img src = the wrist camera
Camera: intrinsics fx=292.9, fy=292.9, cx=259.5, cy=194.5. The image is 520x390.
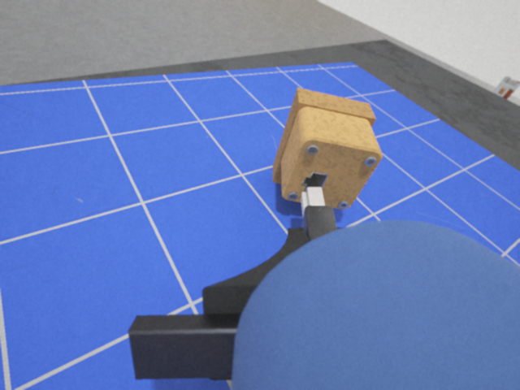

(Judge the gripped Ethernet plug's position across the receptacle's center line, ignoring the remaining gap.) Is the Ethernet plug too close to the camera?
No.
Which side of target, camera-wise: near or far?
Far.
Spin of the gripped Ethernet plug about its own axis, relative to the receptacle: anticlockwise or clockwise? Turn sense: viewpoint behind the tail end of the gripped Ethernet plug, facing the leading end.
anticlockwise
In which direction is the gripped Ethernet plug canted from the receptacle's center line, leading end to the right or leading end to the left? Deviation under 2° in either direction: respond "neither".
neither
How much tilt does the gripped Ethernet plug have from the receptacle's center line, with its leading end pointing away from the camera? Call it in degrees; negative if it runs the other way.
3
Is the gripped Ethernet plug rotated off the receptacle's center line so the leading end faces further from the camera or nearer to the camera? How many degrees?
further, 3°
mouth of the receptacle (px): [315, 183]
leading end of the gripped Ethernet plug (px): [312, 196]
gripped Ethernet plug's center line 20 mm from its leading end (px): [317, 227]
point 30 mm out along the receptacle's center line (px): [322, 233]
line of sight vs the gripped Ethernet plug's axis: 43°
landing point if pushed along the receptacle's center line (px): [312, 190]
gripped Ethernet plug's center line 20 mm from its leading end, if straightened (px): [316, 228]
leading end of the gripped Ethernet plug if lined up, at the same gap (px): [316, 188]
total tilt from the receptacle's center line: 3°
